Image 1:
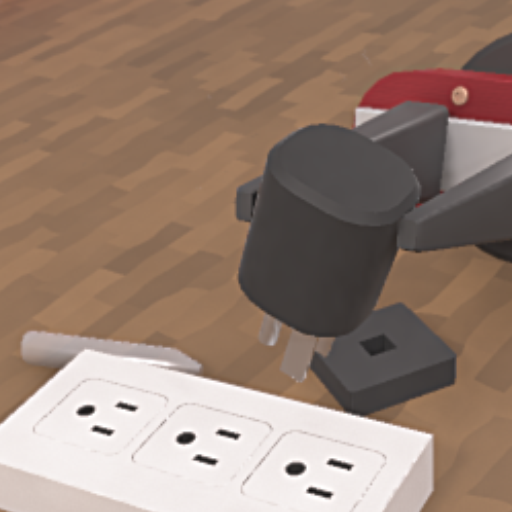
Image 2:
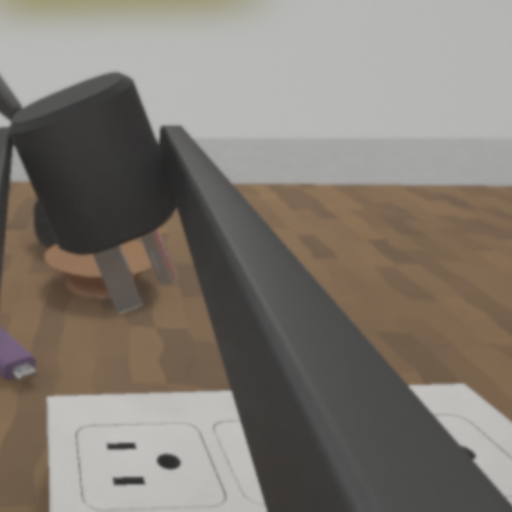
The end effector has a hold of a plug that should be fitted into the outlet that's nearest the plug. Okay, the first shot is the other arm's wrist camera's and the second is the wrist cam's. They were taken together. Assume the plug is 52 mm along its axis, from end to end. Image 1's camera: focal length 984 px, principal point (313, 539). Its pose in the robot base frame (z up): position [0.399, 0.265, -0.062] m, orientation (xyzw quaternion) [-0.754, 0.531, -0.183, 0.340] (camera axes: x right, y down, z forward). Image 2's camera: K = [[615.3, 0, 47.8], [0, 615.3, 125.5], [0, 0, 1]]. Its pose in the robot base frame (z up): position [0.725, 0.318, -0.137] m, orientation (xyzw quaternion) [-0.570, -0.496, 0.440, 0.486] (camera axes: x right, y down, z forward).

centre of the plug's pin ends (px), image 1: (286, 352)
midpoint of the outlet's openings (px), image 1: (313, 473)
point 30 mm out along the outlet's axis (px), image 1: (304, 386)
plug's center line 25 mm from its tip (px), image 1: (313, 271)
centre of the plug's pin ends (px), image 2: (146, 289)
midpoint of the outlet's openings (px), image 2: (145, 462)
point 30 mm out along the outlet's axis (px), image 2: (145, 349)
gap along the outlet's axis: 43.4 mm
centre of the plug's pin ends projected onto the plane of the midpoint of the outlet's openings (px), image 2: (145, 449)
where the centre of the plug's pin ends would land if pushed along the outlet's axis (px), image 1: (302, 483)
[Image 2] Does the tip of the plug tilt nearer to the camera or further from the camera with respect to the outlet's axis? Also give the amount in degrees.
7° further
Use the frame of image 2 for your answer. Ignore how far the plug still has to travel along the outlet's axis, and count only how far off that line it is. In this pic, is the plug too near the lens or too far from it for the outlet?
Too far
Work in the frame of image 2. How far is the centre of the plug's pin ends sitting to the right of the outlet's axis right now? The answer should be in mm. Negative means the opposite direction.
0.0
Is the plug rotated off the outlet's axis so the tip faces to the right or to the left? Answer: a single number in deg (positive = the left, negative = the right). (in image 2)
-21
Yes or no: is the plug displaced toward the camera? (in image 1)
Yes
